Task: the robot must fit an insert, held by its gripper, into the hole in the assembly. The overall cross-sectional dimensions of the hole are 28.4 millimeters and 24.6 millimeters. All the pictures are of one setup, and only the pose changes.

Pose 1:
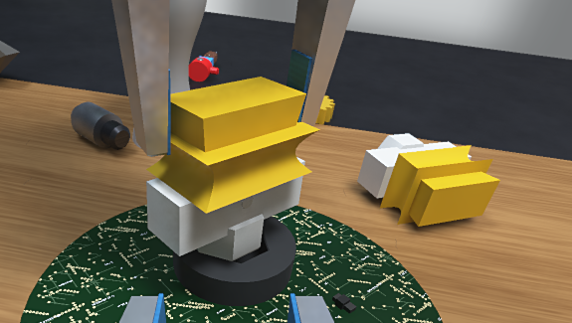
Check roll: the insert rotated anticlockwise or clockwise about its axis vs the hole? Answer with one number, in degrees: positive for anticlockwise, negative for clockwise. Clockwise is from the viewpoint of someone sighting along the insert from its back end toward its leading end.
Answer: 1
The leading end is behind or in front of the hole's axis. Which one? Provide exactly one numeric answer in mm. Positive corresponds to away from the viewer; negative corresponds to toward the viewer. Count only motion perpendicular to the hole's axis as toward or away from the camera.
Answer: -4.8
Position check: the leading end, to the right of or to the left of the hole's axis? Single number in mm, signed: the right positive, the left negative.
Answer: -3.6
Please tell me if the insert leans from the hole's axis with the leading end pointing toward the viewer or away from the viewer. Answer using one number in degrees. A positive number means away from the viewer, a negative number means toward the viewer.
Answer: -2

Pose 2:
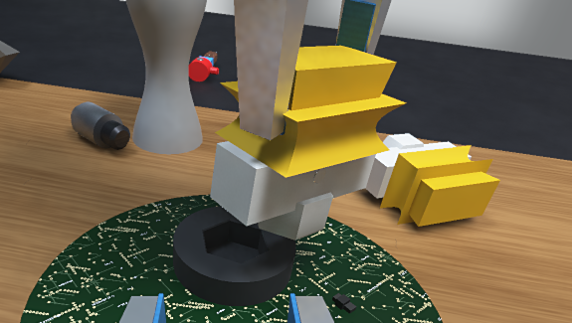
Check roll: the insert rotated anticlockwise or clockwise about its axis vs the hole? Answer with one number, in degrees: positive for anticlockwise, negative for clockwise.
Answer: -2
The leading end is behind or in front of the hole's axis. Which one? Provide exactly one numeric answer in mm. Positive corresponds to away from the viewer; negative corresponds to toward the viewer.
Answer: -6.0
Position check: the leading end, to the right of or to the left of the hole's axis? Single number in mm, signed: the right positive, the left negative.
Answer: 18.6
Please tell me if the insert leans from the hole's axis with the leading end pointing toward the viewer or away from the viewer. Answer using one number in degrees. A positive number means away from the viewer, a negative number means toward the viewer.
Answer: -3

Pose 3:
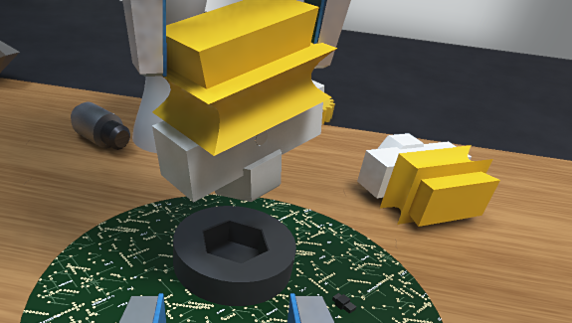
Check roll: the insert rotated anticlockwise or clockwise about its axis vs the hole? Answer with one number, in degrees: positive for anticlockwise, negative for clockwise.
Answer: 0
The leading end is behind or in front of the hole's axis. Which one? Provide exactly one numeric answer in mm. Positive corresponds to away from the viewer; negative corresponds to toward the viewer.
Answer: 3.3
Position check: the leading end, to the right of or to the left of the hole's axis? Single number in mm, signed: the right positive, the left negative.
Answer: 1.3
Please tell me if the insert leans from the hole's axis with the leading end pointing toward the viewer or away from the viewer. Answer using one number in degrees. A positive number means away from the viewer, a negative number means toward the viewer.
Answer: 8

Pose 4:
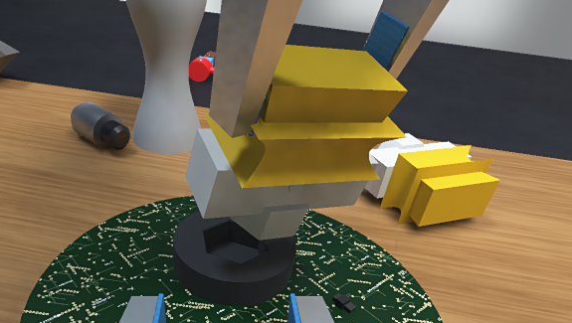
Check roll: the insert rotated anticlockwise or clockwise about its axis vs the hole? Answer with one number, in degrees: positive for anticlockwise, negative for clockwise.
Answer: -17
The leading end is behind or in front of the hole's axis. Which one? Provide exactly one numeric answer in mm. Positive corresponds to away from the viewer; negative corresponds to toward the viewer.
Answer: -8.7
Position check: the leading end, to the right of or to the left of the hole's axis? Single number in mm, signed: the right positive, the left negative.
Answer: 9.5
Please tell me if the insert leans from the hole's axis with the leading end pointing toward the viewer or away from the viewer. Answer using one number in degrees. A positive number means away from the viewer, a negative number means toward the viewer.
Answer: 8

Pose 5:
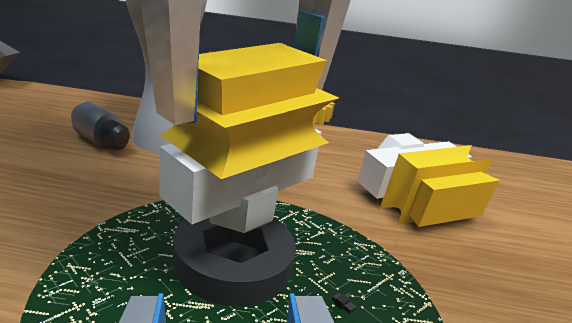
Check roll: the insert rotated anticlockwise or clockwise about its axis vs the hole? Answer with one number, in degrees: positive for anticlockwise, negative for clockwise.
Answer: 0
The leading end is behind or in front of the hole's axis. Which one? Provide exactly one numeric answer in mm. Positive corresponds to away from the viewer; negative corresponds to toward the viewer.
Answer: 0.0
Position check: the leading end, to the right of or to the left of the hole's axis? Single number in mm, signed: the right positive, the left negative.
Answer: 0.0
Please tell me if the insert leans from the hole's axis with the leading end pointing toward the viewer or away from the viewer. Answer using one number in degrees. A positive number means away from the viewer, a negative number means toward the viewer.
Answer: 0

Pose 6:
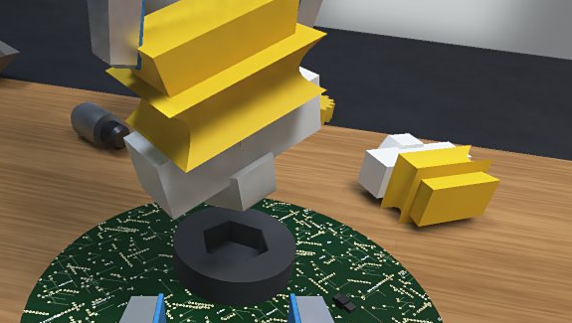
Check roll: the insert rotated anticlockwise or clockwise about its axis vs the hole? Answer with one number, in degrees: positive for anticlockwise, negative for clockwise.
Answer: -2
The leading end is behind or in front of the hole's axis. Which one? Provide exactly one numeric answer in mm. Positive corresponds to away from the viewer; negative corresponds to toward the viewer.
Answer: -11.8
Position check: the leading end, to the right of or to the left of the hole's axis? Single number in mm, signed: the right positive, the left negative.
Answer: -1.0
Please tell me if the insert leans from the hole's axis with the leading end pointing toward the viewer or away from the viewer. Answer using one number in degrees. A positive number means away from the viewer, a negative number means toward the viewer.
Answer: 12

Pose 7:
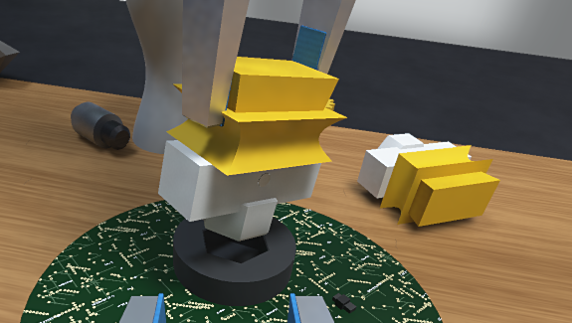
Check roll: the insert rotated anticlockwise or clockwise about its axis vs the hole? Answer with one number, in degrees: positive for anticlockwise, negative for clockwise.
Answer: -1
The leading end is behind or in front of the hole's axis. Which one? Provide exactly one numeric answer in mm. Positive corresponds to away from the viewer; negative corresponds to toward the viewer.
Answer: -4.8
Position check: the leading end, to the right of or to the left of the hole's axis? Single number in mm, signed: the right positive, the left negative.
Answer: -1.4
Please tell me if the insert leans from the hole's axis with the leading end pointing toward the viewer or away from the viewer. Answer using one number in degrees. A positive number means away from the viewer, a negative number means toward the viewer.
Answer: -7
